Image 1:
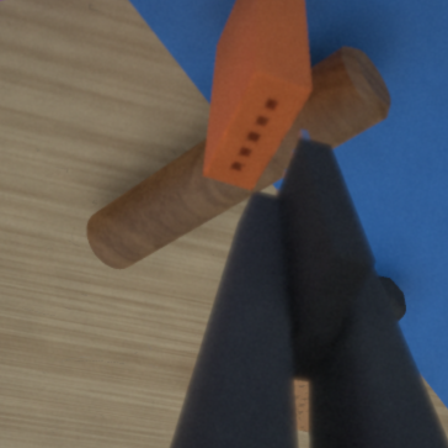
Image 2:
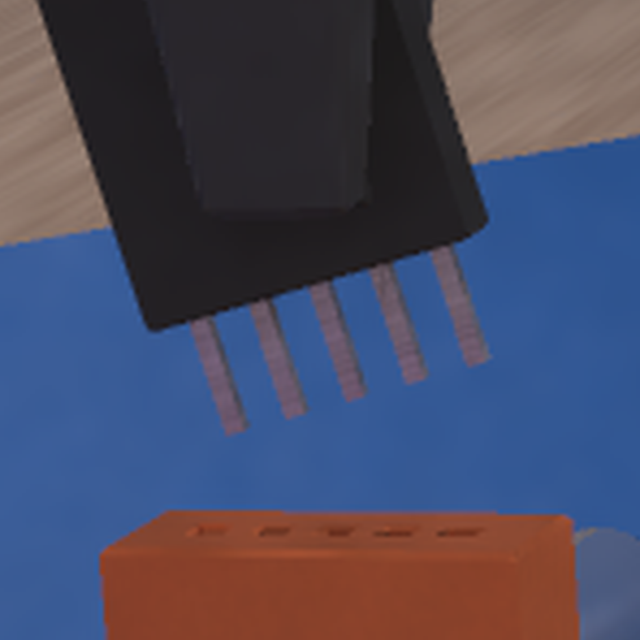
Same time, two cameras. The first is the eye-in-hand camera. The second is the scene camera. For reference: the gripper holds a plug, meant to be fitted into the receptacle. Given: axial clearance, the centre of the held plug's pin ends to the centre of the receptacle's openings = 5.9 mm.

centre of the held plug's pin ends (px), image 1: [287, 172]
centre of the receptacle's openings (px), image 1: [253, 137]
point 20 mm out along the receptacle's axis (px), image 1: [250, 235]
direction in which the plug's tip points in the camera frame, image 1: [-0.06, -0.54, 0.84]
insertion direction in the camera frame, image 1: [0.03, -0.72, 0.69]
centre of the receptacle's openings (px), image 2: [335, 530]
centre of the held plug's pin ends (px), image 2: [357, 397]
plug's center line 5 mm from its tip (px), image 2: [328, 307]
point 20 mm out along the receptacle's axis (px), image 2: [306, 151]
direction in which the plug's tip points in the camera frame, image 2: [0.31, 0.93, 0.18]
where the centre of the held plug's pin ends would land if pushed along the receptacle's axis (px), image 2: [365, 506]
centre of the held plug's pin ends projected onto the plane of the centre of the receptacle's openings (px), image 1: [286, 146]

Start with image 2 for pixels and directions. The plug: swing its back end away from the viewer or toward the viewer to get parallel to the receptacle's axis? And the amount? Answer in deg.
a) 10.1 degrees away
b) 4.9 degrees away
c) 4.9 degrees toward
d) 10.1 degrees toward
c

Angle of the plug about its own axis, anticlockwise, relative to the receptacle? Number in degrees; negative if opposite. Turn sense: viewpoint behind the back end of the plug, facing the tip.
4.6

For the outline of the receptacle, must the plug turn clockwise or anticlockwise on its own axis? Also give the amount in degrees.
4.6 degrees clockwise

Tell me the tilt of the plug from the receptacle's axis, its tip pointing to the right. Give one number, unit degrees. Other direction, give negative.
13.9

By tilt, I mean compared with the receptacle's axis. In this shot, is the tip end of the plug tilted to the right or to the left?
It's tilted to the right.

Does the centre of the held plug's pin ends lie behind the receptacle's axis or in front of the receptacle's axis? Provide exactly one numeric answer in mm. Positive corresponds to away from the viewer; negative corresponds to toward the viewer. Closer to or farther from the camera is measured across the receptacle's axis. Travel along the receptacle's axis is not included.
5.3

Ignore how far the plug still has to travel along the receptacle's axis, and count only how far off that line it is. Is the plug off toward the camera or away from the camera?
away from the camera
